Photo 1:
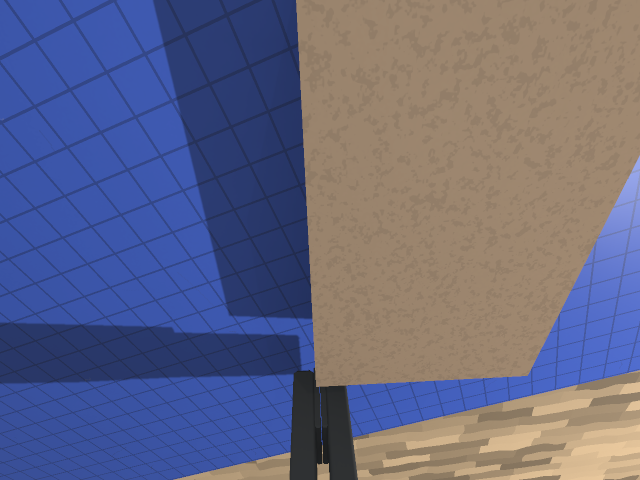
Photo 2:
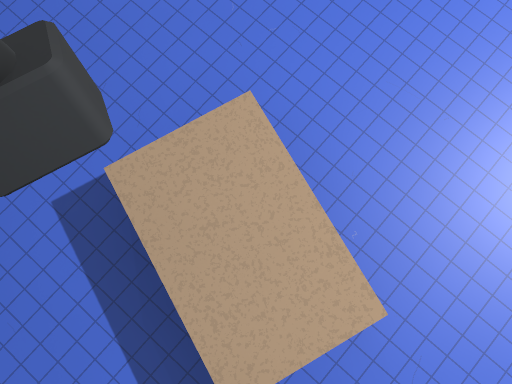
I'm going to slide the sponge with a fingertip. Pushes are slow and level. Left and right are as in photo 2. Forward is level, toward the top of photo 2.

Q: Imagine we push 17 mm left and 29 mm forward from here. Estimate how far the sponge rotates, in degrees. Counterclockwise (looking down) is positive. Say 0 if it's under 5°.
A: -10
